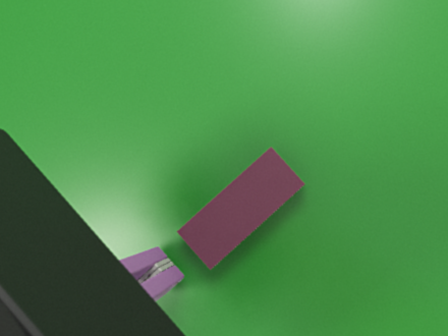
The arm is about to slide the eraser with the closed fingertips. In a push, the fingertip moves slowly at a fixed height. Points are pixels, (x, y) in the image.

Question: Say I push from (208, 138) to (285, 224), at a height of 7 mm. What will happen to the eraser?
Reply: It slides, and turns clockwise by about 60° (seen from above).
